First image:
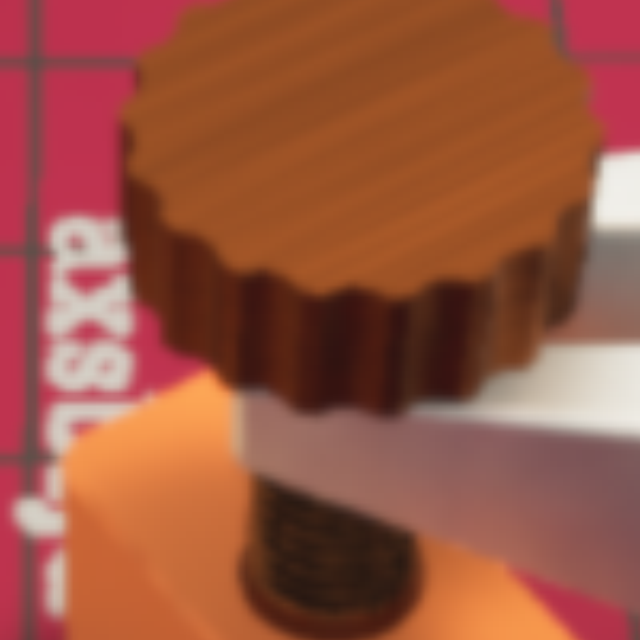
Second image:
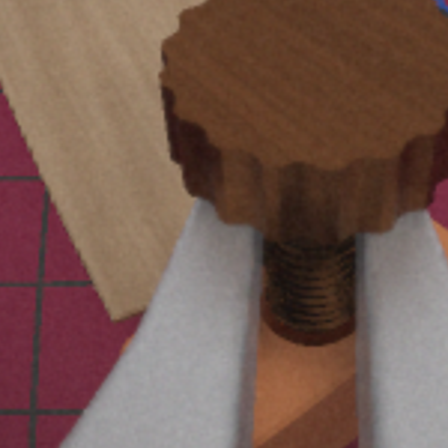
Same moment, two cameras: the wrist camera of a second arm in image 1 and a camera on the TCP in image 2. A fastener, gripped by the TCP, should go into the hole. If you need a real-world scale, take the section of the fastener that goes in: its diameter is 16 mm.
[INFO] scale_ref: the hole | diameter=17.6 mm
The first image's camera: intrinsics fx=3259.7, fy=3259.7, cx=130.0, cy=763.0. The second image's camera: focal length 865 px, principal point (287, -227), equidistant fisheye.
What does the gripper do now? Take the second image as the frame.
It's lined up and straight, so slide it straight in.
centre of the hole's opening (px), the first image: (331, 572)
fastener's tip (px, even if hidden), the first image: (329, 560)
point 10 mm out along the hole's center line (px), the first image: (336, 501)
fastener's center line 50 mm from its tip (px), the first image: (359, 160)
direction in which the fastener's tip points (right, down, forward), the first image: [0.00, 0.59, 0.81]
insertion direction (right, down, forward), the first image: [0.00, 0.59, 0.80]
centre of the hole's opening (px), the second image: (313, 302)
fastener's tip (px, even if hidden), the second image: (313, 295)
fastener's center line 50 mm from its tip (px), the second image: (315, 78)
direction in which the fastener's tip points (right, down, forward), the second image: [0.01, 0.93, 0.38]
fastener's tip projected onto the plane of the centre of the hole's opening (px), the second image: (313, 301)
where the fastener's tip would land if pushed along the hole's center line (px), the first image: (329, 572)
